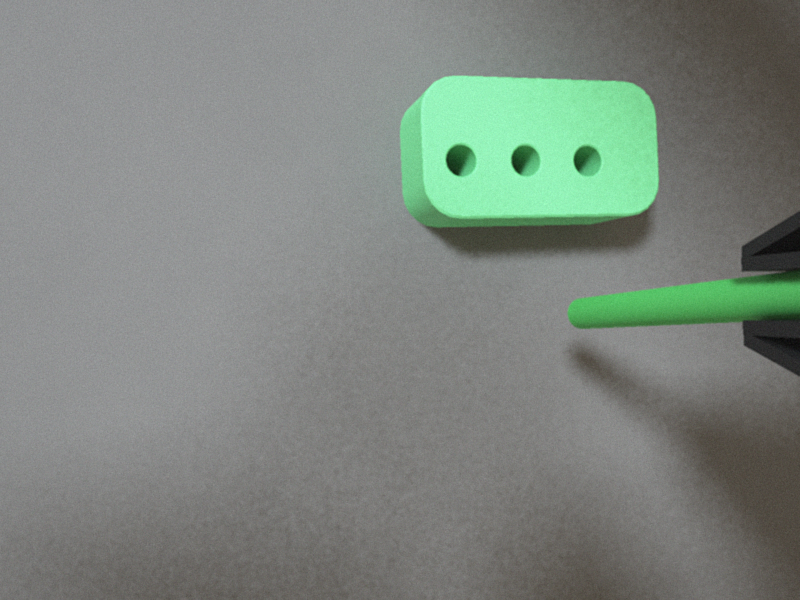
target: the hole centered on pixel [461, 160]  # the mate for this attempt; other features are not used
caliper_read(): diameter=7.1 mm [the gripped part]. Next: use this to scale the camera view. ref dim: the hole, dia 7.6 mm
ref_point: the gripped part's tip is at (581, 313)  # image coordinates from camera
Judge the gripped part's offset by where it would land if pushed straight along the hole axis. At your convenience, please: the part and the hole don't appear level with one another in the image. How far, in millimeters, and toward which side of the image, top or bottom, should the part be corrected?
Toward the top, 40.7 mm
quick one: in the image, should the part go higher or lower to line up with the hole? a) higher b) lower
a
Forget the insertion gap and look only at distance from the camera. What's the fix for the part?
Move it toward the camera.
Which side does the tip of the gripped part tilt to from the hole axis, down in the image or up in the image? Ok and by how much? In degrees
Down, 3°
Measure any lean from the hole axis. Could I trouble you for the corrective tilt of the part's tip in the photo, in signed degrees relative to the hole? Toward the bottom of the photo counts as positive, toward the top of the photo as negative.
-3°
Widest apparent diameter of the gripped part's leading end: 31 px
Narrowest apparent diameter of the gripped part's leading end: 28 px
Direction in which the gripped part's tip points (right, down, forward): [-0.24, 0.06, 0.97]
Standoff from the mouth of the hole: 10.1 mm
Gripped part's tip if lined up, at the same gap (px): (476, 151)
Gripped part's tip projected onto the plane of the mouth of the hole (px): (561, 313)
